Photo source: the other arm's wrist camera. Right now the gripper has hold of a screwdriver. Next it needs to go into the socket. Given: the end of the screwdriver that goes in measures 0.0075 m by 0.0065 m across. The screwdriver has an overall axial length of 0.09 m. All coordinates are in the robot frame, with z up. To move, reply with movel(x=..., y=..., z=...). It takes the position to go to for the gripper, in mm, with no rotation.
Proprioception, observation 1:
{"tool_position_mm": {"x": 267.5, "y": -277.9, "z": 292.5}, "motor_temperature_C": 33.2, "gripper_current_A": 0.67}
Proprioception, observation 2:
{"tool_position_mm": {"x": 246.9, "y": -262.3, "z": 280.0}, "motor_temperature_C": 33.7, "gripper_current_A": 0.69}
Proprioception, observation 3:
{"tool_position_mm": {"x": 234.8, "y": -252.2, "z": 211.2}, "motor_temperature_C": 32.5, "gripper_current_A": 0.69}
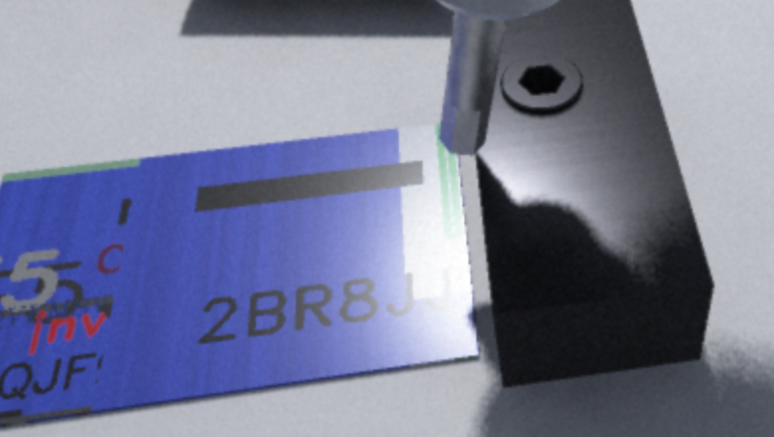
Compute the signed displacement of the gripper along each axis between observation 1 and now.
{"x": -32.7, "y": 25.7, "z": -81.3}
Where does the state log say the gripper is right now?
{"x": 234.8, "y": -252.2, "z": 211.2}
